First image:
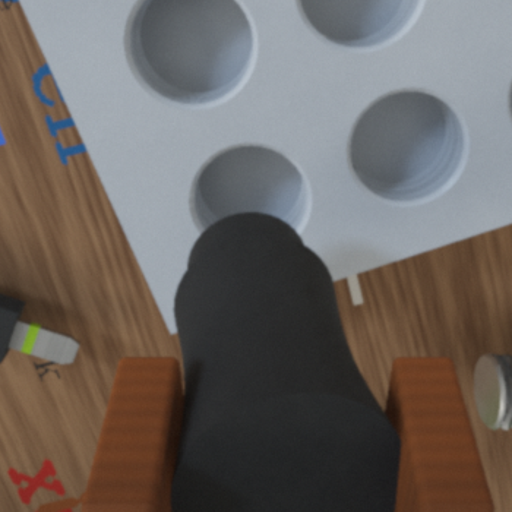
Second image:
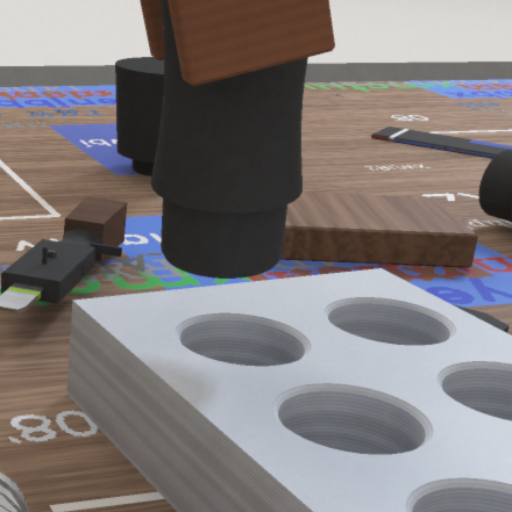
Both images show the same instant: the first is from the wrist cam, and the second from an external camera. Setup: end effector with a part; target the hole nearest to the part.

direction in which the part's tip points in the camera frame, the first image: [-0.14, -0.36, 0.92]
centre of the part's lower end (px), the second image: [220, 253]
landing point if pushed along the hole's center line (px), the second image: [211, 335]
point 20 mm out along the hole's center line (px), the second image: [256, 233]
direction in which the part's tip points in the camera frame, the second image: [0.02, 0.87, 0.49]
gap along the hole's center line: 16 mm

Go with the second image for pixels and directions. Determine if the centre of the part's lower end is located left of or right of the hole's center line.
left
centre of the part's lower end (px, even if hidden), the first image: [247, 263]
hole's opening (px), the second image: [242, 338]

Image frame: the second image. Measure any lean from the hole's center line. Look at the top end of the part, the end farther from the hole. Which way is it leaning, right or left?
Left

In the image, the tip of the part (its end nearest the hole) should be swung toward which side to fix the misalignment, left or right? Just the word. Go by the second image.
left

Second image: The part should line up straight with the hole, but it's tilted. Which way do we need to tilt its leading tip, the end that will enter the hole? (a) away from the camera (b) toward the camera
b
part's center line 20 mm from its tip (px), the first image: [261, 332]
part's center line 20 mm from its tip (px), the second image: [228, 145]
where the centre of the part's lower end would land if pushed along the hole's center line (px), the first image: [247, 228]
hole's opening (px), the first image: [250, 201]
